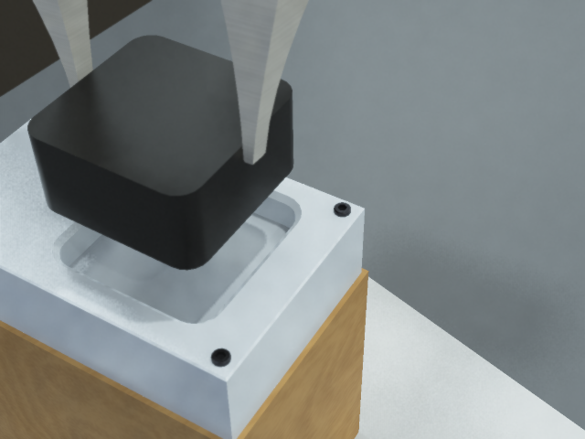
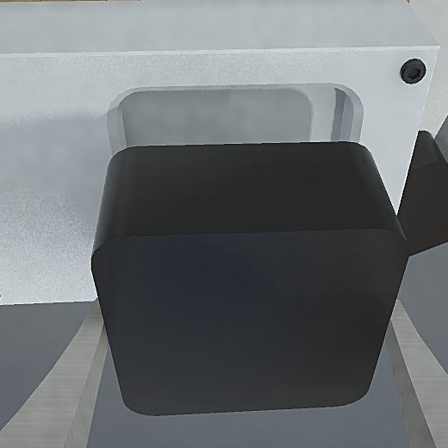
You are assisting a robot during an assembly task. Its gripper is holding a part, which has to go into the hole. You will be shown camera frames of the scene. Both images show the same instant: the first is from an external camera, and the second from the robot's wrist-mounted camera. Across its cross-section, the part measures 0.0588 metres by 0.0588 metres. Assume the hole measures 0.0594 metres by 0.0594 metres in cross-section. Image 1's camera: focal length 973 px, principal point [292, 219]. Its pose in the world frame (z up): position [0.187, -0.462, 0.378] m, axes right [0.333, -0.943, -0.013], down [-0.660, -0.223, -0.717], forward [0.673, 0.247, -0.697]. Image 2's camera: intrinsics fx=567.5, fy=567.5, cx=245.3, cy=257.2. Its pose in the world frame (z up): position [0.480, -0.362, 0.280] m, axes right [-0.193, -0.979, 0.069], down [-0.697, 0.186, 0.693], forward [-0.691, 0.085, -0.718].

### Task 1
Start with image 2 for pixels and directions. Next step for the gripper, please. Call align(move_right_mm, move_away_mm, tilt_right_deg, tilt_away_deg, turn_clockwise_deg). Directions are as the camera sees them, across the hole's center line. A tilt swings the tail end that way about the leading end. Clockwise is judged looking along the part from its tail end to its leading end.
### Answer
align(0.1, -0.1, 0, 0, 0)
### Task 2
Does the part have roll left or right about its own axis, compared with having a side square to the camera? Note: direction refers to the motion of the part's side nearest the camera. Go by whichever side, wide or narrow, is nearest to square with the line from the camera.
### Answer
Right
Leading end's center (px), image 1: [172, 181]
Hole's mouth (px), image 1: [179, 229]
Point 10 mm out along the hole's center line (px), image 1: [176, 207]
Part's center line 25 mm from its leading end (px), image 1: [163, 117]
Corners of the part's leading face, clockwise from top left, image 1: [36, 203], [154, 101], [302, 159], [193, 277]
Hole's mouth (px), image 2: [236, 192]
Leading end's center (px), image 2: [241, 245]
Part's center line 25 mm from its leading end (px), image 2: [248, 324]
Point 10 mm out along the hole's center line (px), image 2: [238, 216]
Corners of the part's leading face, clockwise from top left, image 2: [102, 146], [379, 140], [342, 317], [135, 326]
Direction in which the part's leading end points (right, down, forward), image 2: [-0.07, -0.69, 0.72]
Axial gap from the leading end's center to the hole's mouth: 21.3 mm
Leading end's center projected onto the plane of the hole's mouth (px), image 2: [236, 193]
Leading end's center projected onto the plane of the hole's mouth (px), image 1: [178, 229]
